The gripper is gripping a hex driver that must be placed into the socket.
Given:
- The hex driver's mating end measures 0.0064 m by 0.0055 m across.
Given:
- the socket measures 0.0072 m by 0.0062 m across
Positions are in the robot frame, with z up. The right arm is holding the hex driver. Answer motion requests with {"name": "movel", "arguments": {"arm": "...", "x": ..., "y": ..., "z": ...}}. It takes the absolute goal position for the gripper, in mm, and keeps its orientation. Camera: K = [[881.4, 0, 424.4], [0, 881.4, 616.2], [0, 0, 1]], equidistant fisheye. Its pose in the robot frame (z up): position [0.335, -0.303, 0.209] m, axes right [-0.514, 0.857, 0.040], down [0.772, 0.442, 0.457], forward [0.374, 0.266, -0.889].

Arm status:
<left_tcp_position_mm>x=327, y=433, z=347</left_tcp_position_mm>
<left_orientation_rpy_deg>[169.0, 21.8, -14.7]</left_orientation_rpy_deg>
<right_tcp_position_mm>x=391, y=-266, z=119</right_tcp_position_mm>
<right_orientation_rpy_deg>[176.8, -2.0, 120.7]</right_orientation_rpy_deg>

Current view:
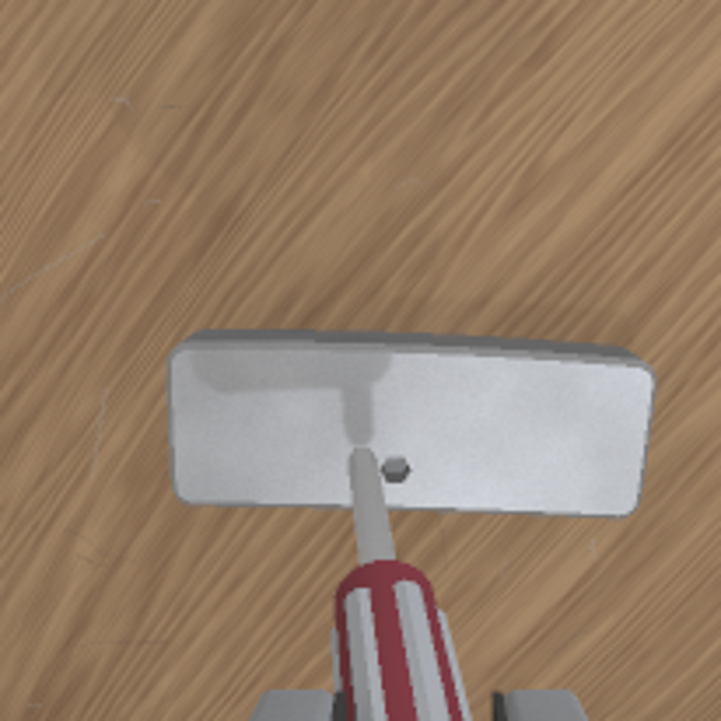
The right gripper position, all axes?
x=391, y=-266, z=119
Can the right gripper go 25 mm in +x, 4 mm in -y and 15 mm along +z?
{"name": "movel", "arguments": {"arm": "right", "x": 416, "y": -270, "z": 134}}
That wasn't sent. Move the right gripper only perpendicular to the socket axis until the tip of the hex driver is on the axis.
{"name": "movel", "arguments": {"arm": "right", "x": 392, "y": -257, "z": 119}}
